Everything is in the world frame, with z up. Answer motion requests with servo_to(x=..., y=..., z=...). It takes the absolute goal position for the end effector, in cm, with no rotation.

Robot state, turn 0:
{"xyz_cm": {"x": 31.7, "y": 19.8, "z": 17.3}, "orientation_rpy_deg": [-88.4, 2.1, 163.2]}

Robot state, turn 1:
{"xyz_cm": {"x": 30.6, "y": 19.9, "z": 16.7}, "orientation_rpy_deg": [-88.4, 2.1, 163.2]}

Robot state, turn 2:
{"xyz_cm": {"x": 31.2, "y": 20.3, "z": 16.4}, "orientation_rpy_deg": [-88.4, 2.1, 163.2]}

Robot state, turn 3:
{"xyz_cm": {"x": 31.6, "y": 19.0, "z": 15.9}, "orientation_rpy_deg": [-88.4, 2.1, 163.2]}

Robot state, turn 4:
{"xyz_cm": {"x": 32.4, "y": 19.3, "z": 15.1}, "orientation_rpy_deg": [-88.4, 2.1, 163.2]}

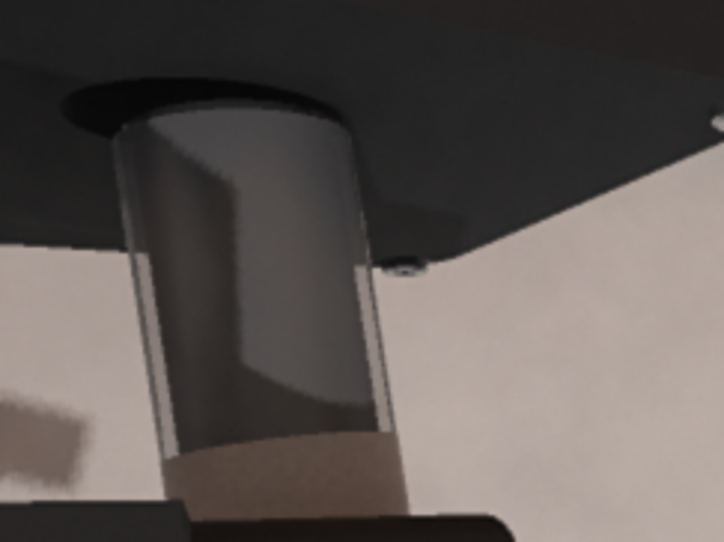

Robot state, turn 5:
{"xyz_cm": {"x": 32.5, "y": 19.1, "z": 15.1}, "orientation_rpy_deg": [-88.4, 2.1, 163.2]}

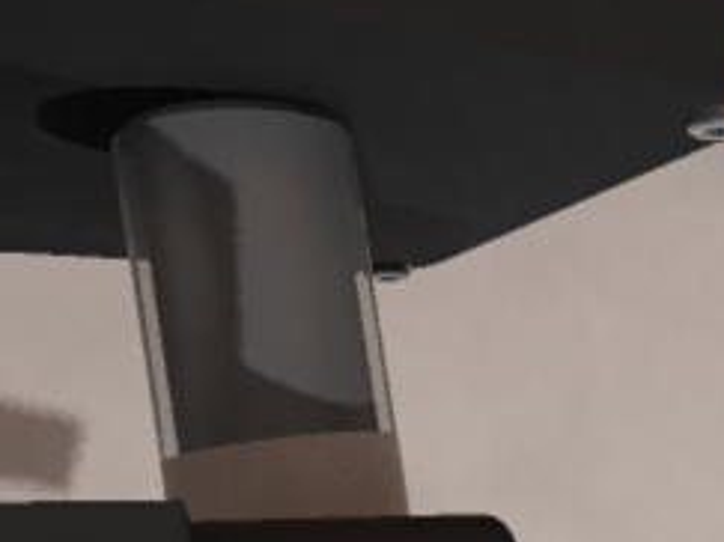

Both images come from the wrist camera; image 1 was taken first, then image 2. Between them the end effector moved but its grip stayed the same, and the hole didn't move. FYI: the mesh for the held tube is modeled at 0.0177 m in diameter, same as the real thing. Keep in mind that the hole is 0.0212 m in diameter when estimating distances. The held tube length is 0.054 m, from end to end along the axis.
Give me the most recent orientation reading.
[-88.4, 2.1, 163.2]
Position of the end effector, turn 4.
{"x": 32.4, "y": 19.3, "z": 15.1}
